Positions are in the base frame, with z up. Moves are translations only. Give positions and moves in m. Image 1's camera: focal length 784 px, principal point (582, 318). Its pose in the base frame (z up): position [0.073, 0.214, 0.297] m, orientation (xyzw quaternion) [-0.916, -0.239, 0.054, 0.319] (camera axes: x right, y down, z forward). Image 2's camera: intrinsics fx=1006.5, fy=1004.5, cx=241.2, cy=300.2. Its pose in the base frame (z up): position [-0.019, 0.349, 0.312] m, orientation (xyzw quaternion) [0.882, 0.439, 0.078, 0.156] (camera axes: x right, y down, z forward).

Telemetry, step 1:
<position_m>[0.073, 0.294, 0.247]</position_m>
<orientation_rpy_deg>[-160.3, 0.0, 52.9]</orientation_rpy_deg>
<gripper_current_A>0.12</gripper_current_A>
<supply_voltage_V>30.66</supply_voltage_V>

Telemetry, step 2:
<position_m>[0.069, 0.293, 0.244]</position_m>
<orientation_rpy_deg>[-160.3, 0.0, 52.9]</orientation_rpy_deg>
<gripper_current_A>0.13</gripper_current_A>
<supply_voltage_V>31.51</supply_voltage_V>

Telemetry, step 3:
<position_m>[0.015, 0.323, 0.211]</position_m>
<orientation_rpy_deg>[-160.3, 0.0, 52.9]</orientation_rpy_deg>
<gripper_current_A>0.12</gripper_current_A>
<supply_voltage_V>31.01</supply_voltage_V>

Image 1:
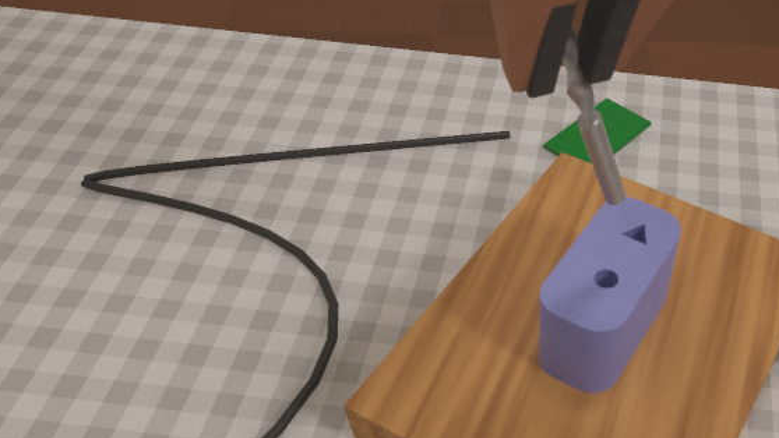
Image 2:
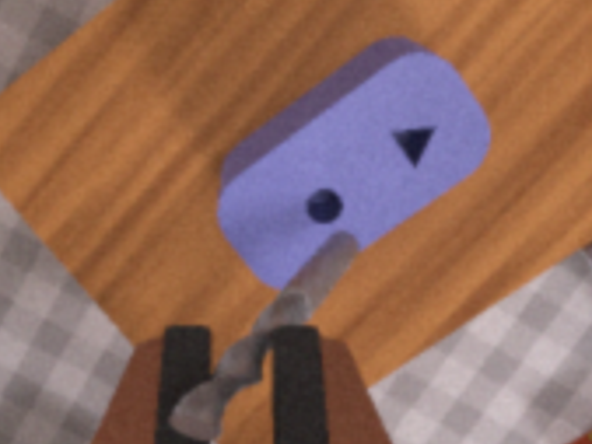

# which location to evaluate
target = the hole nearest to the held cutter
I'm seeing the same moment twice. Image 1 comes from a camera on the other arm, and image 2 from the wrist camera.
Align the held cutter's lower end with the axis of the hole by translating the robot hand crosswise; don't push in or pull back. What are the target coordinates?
[0.016, 0.322, 0.211]
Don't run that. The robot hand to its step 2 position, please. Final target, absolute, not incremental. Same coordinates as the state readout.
[0.069, 0.293, 0.244]
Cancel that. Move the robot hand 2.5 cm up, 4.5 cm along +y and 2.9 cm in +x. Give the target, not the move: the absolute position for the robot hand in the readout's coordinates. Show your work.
Now at [0.015, 0.323, 0.211]
Move by [0.029, 0.045, 0.025]
x: 0.015 + 0.029 = 0.044
y: 0.323 + 0.045 = 0.368
z: 0.211 + 0.025 = 0.236
Answer: [0.044, 0.368, 0.236]
